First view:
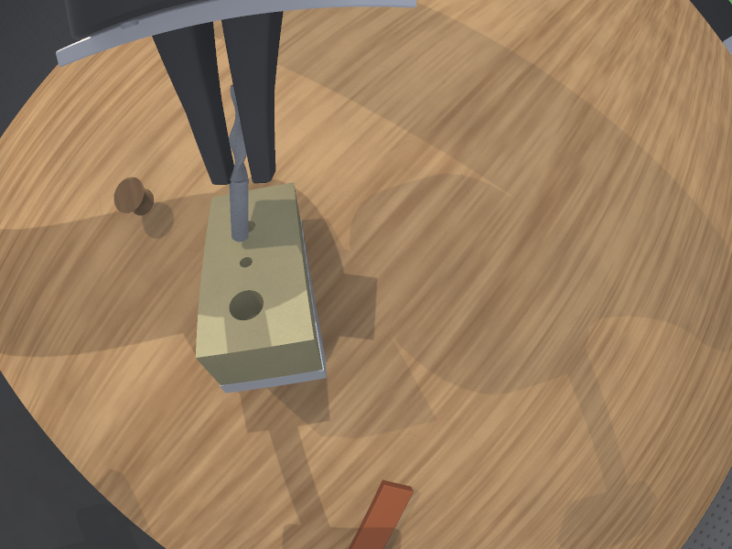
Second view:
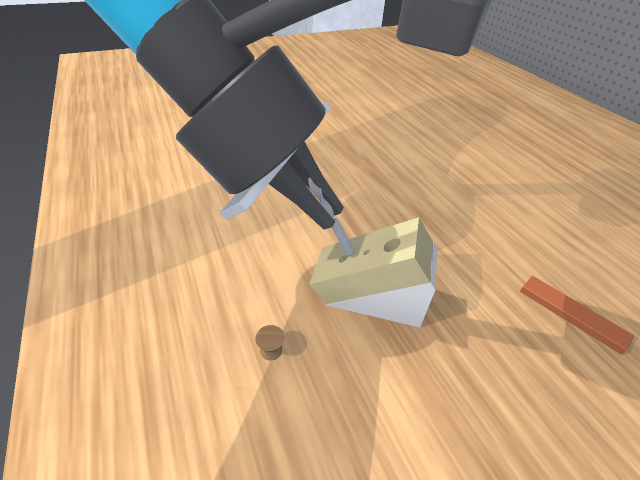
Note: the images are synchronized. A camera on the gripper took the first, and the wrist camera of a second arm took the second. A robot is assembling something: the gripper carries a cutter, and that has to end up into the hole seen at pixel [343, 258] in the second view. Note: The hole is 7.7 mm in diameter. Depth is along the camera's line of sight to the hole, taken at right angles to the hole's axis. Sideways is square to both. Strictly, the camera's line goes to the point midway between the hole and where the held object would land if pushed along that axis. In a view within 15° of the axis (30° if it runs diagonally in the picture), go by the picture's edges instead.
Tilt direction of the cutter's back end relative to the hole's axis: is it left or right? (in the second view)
Right

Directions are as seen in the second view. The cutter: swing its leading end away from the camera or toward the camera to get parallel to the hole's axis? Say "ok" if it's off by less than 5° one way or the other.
Away

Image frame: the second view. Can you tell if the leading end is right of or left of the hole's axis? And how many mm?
Right, 7.0 mm

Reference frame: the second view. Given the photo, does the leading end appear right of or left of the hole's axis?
Right

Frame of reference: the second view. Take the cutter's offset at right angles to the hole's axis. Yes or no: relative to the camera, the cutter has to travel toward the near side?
No
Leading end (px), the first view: (240, 237)
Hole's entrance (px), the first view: (246, 226)
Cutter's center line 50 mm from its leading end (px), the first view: (239, 124)
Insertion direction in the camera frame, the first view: [0.00, 0.64, 0.77]
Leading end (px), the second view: (351, 253)
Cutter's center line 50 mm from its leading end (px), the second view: (318, 194)
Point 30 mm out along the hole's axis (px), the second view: (321, 230)
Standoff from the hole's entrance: 3.9 mm
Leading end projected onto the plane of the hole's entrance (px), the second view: (353, 257)
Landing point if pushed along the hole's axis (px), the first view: (242, 243)
